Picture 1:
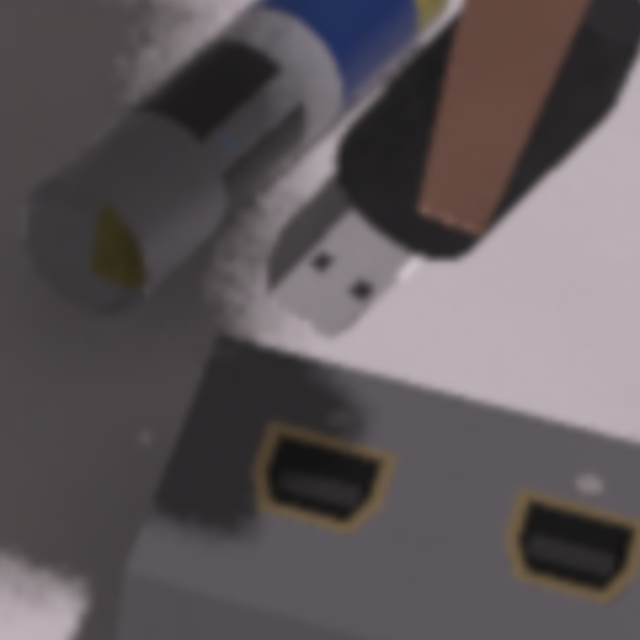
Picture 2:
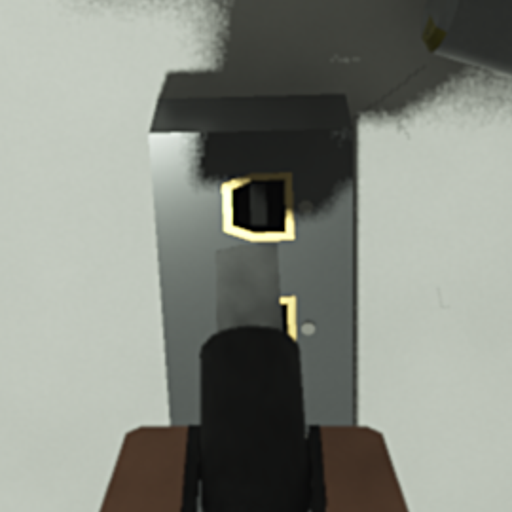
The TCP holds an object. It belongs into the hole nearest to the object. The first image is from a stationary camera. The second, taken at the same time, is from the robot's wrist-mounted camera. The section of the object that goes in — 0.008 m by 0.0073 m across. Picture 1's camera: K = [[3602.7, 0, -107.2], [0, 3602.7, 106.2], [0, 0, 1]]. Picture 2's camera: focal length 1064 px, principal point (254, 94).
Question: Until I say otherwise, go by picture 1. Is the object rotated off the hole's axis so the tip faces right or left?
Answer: left

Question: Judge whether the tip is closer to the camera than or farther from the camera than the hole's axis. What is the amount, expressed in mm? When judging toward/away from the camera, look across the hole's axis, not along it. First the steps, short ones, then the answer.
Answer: Picture 1: tip at (310, 290), hole at (319, 480)
Picture 2: tip at (246, 262), hole at (258, 207)
Let g be the gap along the axis, d the offset away from picture 1's camera, and s the offset to the right in picture 1
s ≈ -3.0 mm
In picture 1 it looks 13.5 mm out along the axis: 0.71 g + 0.71 d + 0.01 s = 13.5
In picture 2 it looks -1.5 mm across the axis (right is positive): 0.99 d + 0.15 s = -1.5
Solving: g = 20.1 mm, d = -1.1 mm
Final answer: closer, 1.1 mm

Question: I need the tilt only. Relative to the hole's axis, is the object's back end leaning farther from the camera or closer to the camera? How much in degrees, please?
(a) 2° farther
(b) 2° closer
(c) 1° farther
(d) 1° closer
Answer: b
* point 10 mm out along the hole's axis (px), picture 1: (335, 387)
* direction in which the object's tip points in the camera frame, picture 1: [-0.47, 0.59, 0.65]
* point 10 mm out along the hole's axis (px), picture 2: (258, 241)
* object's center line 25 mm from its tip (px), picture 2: (254, 463)
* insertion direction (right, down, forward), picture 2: [0.00, -0.35, 0.93]
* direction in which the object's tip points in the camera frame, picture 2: [-0.04, -0.74, 0.68]
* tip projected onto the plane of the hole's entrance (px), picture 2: (247, 189)
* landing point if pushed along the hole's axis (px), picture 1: (279, 482)
